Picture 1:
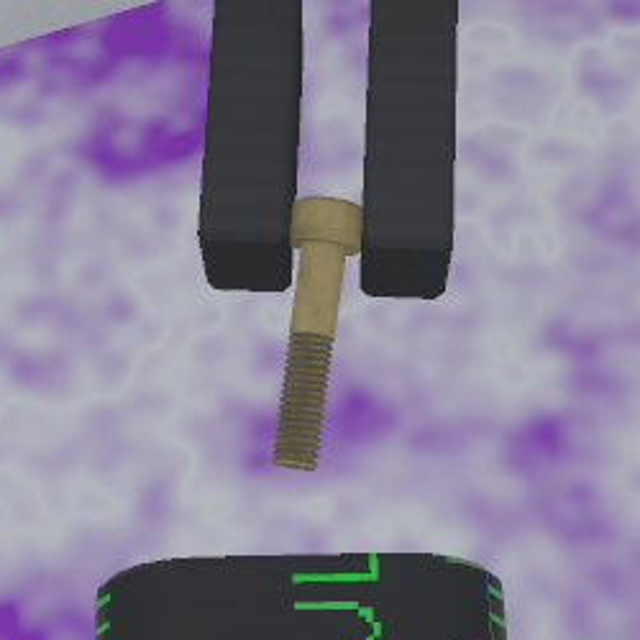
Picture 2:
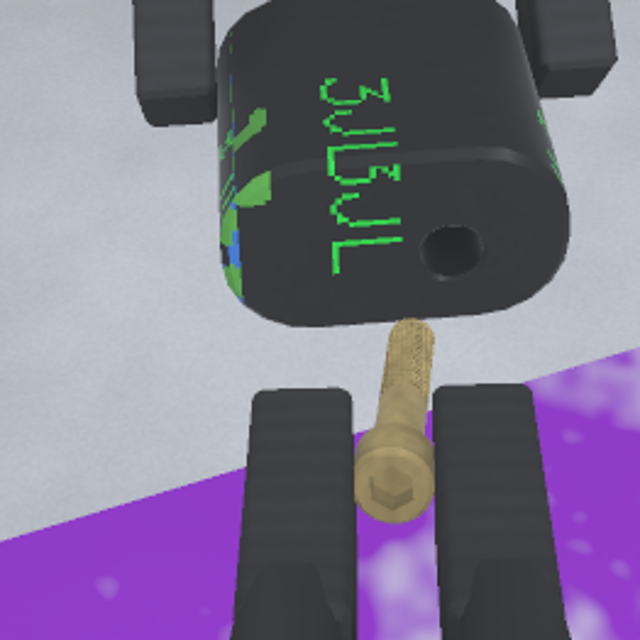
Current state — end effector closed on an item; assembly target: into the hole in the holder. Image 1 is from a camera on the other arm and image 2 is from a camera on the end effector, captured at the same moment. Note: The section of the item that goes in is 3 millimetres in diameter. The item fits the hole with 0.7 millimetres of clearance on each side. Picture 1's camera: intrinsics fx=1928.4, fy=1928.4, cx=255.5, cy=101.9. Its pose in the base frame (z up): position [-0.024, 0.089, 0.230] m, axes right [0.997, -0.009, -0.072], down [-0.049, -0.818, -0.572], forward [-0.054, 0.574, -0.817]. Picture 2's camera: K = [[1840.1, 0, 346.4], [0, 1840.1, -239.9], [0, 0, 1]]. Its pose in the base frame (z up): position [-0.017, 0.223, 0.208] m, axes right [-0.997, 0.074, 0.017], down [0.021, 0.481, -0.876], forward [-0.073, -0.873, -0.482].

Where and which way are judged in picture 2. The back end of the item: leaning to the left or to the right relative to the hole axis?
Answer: Left
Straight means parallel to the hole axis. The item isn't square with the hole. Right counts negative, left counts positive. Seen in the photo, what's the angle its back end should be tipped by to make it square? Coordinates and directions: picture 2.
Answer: -8°
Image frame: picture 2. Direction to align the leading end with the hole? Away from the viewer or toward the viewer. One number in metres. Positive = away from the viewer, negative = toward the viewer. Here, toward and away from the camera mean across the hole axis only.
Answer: +0.001
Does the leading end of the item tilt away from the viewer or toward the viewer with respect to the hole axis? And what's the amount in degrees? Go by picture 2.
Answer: Away, 16°
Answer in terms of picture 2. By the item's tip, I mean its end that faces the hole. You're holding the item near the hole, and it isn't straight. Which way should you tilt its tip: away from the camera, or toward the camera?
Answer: toward
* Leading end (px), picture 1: (293, 466)
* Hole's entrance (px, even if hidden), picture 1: (236, 596)
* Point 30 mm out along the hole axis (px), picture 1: (232, 156)
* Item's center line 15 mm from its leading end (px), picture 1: (326, 230)
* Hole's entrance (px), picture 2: (452, 253)
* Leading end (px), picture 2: (411, 338)
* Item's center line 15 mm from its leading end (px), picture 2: (394, 471)
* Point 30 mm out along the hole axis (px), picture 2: (523, 627)
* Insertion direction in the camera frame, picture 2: [-0.07, -0.42, 0.91]
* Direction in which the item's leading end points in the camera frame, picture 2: [0.10, -0.19, 0.98]
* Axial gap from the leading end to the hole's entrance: 0.008 m
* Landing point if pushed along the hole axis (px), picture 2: (399, 255)
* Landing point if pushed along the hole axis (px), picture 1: (296, 594)
